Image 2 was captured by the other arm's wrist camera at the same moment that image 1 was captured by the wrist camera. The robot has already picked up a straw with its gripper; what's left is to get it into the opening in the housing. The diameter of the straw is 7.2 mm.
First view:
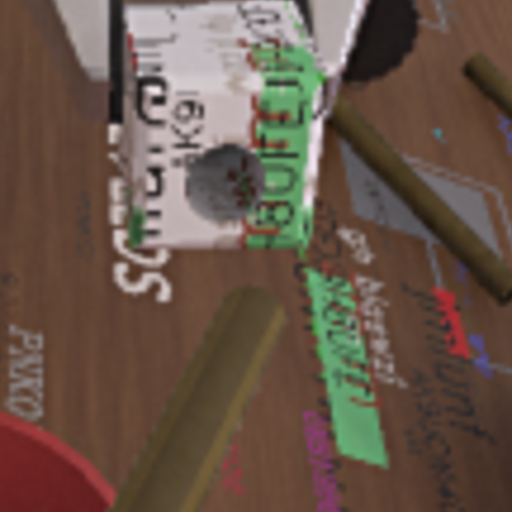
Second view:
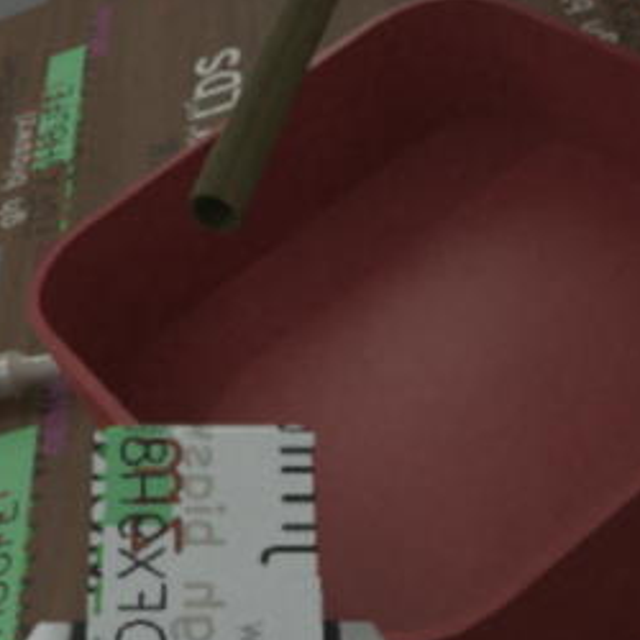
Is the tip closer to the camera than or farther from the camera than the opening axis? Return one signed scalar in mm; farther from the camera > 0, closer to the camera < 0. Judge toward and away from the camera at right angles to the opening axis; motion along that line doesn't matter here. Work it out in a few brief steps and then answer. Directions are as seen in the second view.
The second view: tip at [213, 213], opening at [204, 474]
The first view: tip at [251, 318], opening at [225, 184]
Let g be the gap along the axis, d the offset away from the second view's camera, and s the offset to the right in the second view
s ≈ 1.4 mm
In the second view it looks 32.8 mm out along the axis: 0.89 g - 0.46 d = 32.8
In the first view it looks 13.4 mm out along the axis: 0.39 g + 0.87 d - 0.31 s = 13.4
Solving: g = 36.6 mm, d = -0.5 mm
Final answer: -0.5

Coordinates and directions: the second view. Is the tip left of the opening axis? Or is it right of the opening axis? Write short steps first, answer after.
Tip at [213, 213], opening at [204, 474]
Gap along the axis ≈ 36.7 mm
Pushed straight in, it lands at [217, 472]
Its miss has a component of 12.4 px right
Scale that way ≈ 8.92 px/mm
Offset = 12.4 / 8.92 = 1.4 mm
Final answer: Right
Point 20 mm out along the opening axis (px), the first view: [244, 254]
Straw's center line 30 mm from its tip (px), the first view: [174, 472]
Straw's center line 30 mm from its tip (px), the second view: [285, 56]
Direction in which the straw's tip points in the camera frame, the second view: [-0.35, 0.83, -0.44]
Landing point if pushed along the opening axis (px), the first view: [214, 179]

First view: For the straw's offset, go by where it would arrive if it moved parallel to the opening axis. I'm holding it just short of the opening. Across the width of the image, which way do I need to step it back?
To the right.

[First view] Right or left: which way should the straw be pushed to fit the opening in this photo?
It should be pushed to the right.
